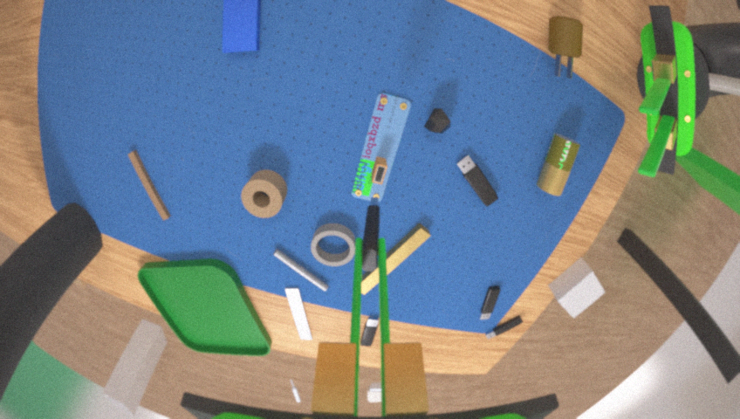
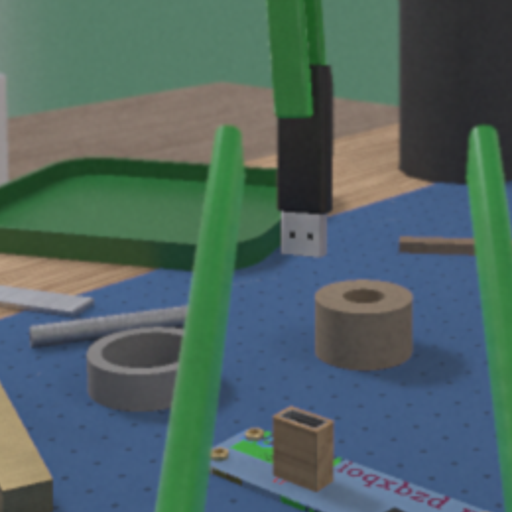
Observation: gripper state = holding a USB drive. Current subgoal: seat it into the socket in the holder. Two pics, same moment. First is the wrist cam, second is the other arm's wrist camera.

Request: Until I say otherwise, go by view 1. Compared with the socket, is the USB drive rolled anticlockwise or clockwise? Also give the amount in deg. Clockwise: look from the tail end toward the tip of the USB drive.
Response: 15° anticlockwise
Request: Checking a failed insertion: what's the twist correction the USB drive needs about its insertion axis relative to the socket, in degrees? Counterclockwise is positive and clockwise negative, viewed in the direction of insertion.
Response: -15°
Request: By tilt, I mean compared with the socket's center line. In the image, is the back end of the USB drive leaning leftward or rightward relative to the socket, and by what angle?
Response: Leftward, 5°
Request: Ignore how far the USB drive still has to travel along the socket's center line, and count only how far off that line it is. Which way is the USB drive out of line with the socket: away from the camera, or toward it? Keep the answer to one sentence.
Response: It is out of line away from the camera.
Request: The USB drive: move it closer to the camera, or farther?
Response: Closer
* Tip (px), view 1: [374, 205]
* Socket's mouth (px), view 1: [379, 174]
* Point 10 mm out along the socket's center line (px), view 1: [380, 179]
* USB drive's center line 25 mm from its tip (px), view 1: [372, 228]
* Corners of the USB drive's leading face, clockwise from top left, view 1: [371, 196], [378, 197], [378, 213], [371, 213]
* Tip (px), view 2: [304, 254]
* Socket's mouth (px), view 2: [303, 418]
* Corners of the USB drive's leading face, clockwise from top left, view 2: [281, 254], [288, 251], [327, 254], [321, 258]
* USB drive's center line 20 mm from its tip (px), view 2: [304, 182]
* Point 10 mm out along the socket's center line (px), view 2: [303, 384]
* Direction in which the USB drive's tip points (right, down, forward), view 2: [-0.01, 1.00, 0.01]
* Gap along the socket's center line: 44.8 mm
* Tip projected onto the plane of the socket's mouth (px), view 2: [304, 409]
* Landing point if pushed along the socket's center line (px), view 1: [372, 176]
